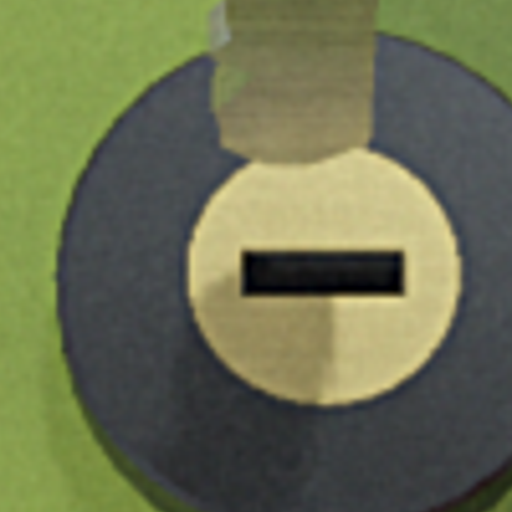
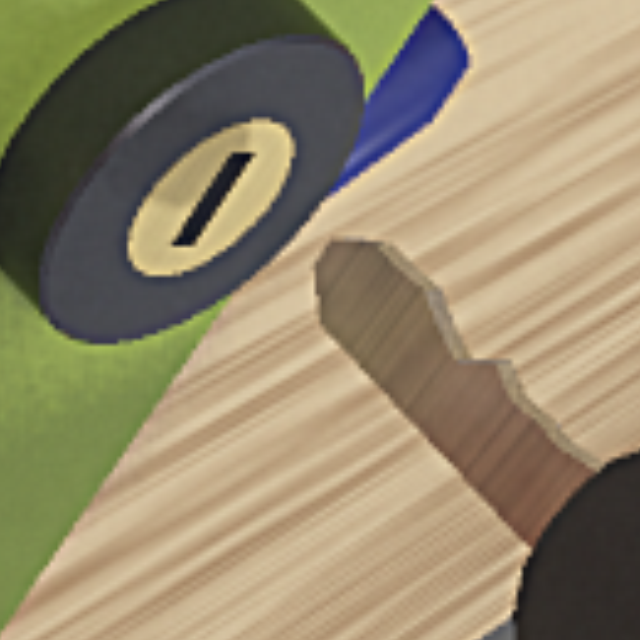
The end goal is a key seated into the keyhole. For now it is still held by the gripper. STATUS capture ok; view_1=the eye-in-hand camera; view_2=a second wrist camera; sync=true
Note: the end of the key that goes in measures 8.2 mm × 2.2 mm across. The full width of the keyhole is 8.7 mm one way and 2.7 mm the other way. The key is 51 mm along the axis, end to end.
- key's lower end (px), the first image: (287, 144)
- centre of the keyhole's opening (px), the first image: (323, 272)
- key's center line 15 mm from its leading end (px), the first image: (287, 36)
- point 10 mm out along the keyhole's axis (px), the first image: (325, 209)
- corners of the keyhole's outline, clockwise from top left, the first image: (240, 247), (405, 247), (406, 296), (240, 296)
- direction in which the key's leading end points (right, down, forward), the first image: [0.00, 0.43, 0.90]
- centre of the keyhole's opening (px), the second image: (211, 199)
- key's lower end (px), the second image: (331, 250)
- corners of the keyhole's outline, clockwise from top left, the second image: (231, 151), (255, 151), (193, 245), (168, 246)
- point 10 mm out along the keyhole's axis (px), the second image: (304, 298)
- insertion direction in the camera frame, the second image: [-0.68, -0.72, 0.15]
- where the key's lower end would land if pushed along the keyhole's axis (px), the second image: (263, 179)
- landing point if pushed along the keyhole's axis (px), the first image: (287, 192)
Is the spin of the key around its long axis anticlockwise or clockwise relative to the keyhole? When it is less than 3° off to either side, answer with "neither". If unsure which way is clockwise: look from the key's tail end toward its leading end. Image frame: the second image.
neither
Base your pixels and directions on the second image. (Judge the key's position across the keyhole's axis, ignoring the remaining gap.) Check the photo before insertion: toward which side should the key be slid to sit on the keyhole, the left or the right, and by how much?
The left, 4 mm
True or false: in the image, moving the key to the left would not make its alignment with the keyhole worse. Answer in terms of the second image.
True
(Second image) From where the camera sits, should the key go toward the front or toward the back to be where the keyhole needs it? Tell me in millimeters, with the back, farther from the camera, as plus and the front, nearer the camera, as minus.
-3 mm
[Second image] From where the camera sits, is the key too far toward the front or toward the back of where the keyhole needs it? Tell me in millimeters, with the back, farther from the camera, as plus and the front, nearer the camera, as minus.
+3 mm
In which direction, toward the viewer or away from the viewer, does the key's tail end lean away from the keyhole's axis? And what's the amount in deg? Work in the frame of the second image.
0.0°
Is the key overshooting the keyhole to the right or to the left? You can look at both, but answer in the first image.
left
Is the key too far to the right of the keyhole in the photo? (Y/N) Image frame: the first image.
N
